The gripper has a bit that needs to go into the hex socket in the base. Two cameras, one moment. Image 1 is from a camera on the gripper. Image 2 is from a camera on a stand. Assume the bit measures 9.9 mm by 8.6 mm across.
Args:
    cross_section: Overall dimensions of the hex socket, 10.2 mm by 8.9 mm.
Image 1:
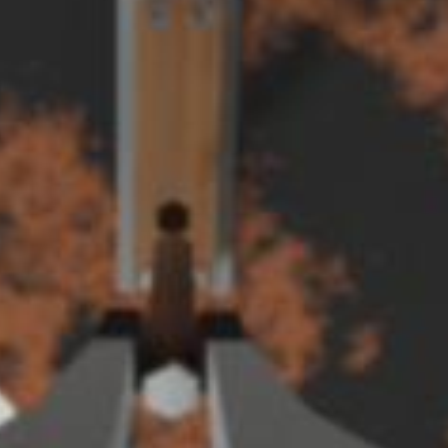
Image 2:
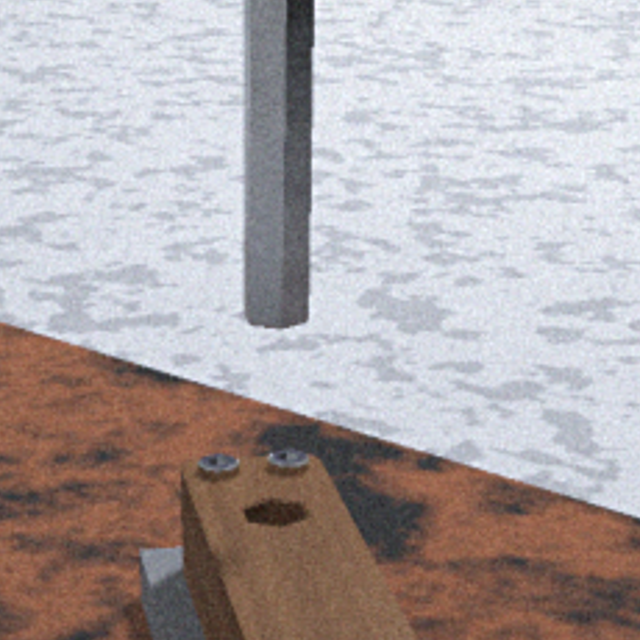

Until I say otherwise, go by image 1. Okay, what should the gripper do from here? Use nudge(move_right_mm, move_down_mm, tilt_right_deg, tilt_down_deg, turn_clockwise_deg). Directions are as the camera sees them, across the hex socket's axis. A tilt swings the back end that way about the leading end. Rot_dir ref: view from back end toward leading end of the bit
nudge(-0.1, 0.0, 0, 0, 0)
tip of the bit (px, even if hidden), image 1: (173, 251)
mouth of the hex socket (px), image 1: (173, 218)
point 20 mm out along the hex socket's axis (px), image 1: (173, 239)
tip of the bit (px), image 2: (275, 320)
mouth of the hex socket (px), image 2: (275, 511)
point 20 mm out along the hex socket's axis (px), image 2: (276, 383)
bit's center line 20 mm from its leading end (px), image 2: (277, 181)
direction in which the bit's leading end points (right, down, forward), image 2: [-0.02, 0.92, 0.38]
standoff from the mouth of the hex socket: 29.5 mm
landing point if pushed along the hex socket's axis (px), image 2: (274, 511)
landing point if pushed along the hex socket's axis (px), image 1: (174, 218)
